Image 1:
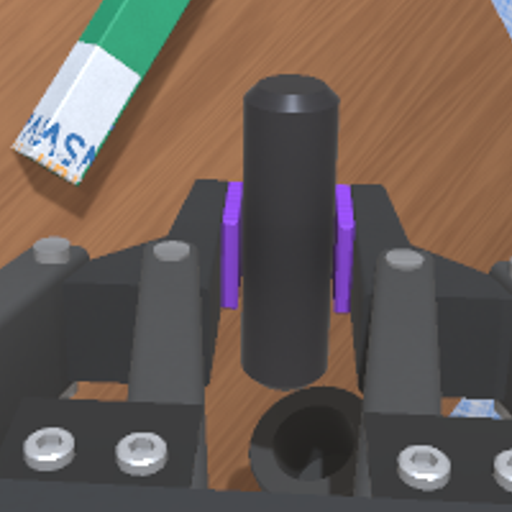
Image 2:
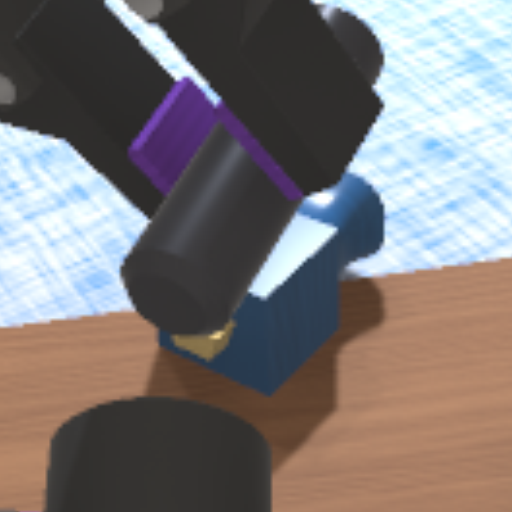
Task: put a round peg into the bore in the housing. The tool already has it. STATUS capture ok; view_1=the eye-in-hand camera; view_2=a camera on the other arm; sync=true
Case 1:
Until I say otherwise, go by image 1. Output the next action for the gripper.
Tilt the round peg's rear end 21° left and 14° towards the camera, pivoting on its tip. Then push it straight in.
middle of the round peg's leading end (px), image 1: (283, 372)
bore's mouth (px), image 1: (313, 441)
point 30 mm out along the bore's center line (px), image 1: (267, 332)
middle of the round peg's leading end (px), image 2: (166, 305)
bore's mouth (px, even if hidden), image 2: (160, 455)
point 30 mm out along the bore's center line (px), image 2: (170, 236)
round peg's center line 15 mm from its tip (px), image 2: (224, 216)
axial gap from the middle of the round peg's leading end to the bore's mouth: 0.0198 m
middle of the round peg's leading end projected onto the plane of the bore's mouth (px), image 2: (159, 455)
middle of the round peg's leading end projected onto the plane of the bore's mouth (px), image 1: (313, 442)
